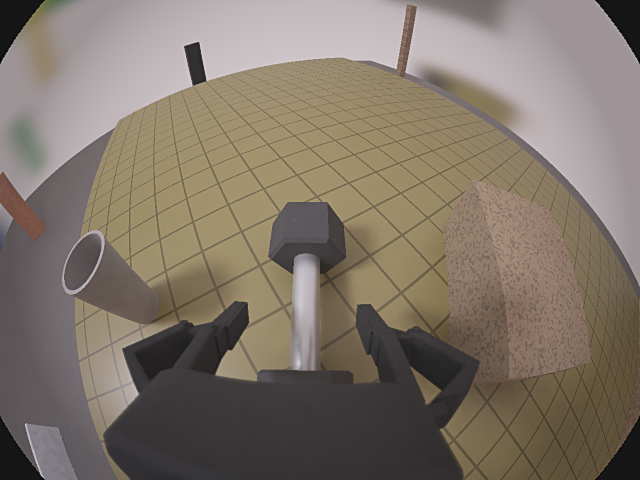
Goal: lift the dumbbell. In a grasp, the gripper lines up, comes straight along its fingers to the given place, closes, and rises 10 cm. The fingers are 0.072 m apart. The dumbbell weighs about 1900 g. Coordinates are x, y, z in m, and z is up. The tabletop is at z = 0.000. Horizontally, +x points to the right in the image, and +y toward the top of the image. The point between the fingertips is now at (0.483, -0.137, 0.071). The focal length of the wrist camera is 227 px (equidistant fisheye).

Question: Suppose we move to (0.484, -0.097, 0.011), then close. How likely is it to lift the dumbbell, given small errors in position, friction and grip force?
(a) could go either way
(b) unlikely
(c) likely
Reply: a

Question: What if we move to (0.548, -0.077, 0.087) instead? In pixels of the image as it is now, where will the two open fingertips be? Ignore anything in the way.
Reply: (342, 227) and (431, 229)

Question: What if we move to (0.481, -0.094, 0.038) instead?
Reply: (262, 276) and (343, 277)

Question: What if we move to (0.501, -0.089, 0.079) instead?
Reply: (279, 245) and (376, 247)

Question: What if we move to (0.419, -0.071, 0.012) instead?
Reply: (215, 264) and (279, 267)

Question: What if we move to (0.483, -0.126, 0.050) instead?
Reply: (257, 306) and (350, 308)

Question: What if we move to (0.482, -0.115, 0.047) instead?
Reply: (258, 294) and (347, 296)

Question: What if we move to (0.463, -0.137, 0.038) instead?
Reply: (235, 321) and (323, 326)

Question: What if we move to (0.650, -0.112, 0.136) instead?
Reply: (511, 229) and (559, 232)
